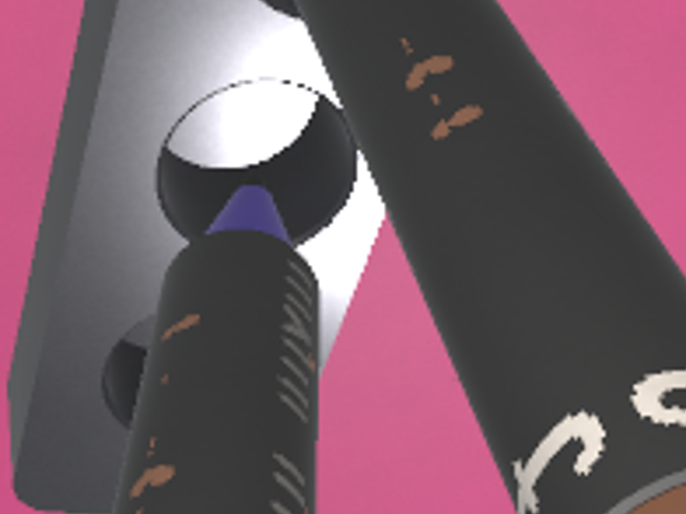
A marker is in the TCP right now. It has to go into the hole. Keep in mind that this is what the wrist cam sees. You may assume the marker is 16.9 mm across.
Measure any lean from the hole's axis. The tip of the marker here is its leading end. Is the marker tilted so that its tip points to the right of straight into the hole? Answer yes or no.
yes

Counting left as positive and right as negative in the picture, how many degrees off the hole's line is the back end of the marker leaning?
10.1°

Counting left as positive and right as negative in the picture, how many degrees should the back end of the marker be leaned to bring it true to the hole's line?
-10.1°

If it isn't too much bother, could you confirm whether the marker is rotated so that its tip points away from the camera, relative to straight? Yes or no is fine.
Yes

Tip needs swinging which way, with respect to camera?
Toward the camera.

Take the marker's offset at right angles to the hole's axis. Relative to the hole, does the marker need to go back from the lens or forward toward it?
Back from the lens, 1.7 mm.
